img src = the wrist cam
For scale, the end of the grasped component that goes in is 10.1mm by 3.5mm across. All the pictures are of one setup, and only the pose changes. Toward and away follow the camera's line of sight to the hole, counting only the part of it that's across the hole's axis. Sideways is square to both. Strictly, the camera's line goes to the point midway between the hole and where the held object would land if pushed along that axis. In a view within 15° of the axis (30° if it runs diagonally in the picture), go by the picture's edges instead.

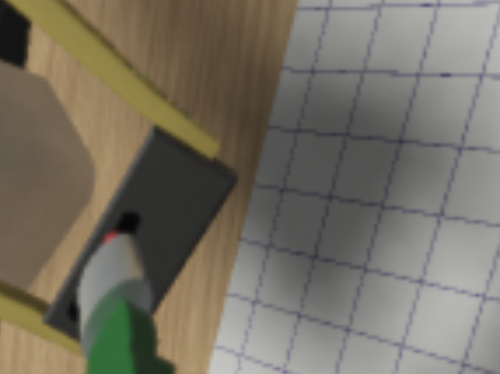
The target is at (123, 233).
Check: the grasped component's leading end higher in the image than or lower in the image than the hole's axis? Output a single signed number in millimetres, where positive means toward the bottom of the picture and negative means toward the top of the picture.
-1.2
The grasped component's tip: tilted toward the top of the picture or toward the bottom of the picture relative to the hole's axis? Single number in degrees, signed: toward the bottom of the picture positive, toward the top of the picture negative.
-4
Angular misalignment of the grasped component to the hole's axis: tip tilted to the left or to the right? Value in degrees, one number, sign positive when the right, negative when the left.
-9

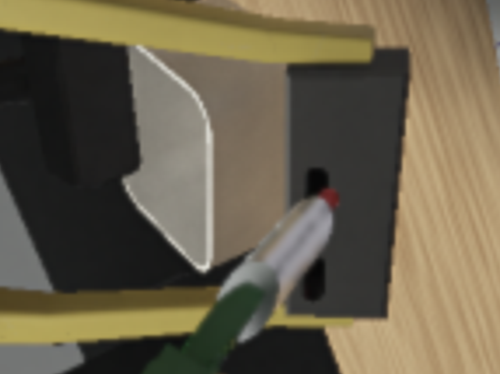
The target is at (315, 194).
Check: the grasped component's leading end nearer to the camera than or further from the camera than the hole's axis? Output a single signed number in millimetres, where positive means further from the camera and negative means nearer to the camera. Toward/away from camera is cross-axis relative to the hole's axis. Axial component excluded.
-2.7
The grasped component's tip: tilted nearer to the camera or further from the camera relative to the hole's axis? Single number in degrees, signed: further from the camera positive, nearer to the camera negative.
-3
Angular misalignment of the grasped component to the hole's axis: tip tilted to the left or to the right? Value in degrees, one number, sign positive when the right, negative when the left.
16

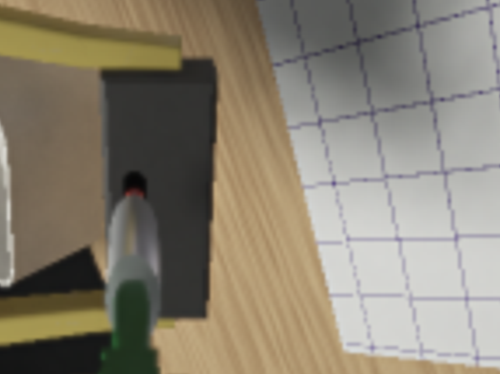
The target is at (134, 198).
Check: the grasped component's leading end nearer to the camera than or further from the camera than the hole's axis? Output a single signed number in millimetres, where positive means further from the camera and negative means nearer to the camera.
0.0
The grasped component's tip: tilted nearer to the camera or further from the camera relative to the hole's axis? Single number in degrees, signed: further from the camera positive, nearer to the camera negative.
0
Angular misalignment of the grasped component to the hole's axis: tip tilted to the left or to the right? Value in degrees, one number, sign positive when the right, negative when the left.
0

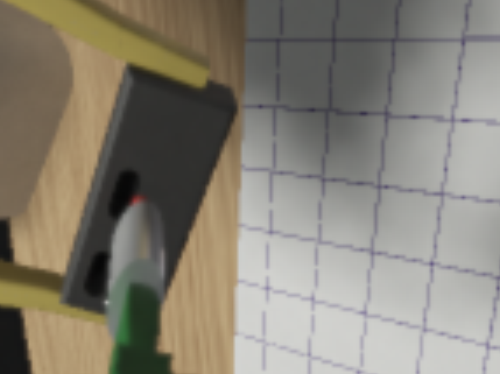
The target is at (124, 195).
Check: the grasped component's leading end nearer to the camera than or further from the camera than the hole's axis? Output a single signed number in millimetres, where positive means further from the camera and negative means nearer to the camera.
0.9
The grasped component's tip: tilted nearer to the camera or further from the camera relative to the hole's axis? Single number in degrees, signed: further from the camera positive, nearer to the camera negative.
1
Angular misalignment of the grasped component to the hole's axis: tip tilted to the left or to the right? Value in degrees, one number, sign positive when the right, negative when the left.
0

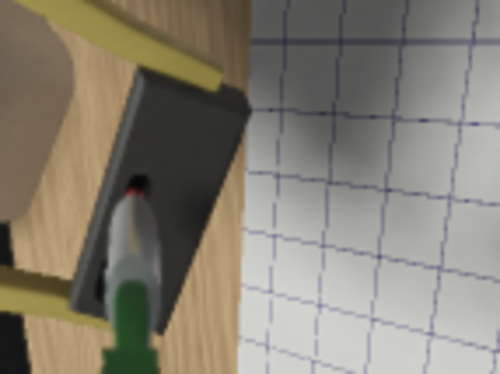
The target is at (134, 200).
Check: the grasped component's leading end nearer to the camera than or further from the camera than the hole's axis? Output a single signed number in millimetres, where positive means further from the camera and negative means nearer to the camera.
0.2
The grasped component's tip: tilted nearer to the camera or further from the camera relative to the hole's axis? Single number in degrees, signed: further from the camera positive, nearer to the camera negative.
0
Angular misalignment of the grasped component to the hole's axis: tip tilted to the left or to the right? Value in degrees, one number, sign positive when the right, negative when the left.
0

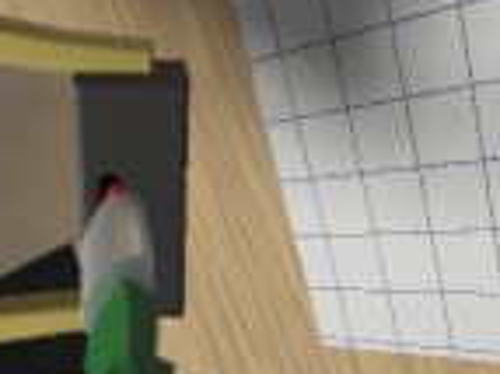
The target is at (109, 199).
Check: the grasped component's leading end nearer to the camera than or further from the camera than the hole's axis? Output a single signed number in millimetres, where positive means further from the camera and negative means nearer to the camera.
-3.1
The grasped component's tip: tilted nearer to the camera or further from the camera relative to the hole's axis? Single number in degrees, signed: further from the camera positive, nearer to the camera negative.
-1
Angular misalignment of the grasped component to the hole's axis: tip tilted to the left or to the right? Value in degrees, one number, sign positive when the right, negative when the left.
-3

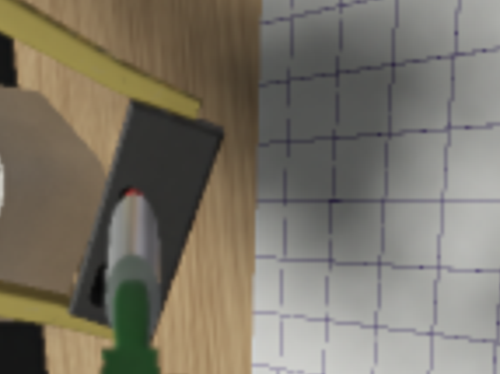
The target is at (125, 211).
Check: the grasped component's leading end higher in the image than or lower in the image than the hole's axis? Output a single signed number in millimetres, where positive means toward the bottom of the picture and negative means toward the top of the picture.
-6.2
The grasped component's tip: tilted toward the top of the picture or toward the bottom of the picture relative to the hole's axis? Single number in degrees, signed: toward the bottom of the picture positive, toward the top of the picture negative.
-11
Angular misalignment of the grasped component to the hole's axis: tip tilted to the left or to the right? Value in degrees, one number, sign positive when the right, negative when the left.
-3

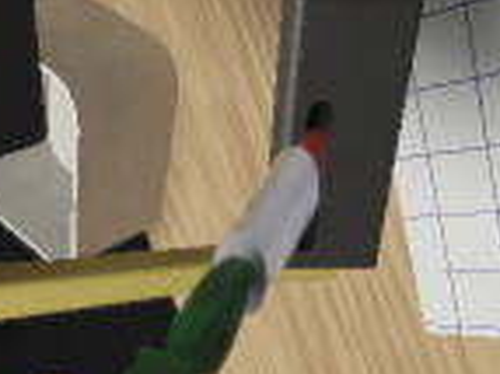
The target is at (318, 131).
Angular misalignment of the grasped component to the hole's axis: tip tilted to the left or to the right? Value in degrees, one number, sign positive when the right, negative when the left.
31
